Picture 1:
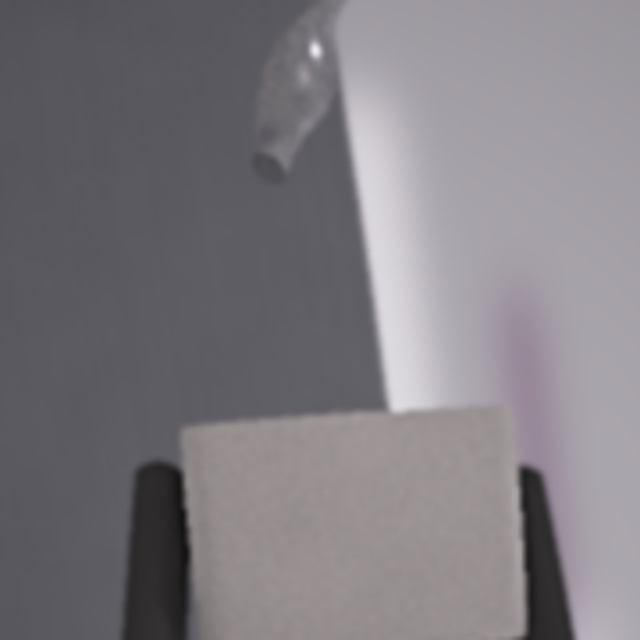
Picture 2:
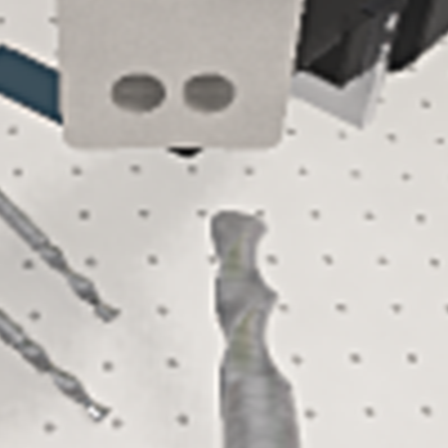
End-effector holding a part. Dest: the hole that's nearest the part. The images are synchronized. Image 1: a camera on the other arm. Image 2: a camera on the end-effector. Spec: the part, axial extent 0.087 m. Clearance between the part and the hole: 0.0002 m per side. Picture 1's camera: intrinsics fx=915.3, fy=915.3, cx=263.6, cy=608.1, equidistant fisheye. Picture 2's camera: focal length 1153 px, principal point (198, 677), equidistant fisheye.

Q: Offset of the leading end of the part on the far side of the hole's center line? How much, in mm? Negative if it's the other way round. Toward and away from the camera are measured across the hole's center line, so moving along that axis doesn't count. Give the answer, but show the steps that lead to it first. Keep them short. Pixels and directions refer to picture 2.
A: Picture 2: leading end at (239, 223), hole at (208, 93)
Picture 1: leading end at (269, 169), hole at (294, 425)
Let g be the gap along the axis, d the offset away from picture 2's camera, and s the offset to the right in picture 2
s ≈ 3.1 mm
In picture 2 it looks 19.6 mm out along the axis: 0.65 g + 0.76 d - 0.01 s = 19.6
In picture 1 it looks 29.1 mm out along the axis: 1.0 g + 0.01 d + 0.06 s = 29.1
Solving: g = 28.9 mm, d = 1.1 mm
Answer: 1.1
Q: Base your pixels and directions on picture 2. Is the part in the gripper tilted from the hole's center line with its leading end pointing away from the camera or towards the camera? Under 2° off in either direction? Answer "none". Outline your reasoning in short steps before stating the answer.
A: If it were straight, the part would be seen about 47° from end-on
It's seen about 25° from end-on
Its back end leans 47 - 25 = 22° towards the camera, so its leading end points away from the camera
Answer: away
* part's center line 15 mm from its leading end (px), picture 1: (306, 62)
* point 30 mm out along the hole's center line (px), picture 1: (270, 170)
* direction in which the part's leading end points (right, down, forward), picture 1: [-0.28, 0.96, 0.06]
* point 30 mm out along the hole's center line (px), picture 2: (218, 226)
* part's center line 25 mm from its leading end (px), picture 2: (247, 305)
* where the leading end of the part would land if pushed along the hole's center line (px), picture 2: (227, 96)
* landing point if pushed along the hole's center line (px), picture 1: (293, 423)
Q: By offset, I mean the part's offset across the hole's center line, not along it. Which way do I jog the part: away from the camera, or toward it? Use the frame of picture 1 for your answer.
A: away
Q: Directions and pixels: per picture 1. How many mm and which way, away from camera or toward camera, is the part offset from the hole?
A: 3.2 mm toward the camera.
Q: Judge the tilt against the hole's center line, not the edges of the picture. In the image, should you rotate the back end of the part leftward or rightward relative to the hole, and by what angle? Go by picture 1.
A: Leftward, 21°
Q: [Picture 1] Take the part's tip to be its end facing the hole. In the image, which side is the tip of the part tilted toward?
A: Left
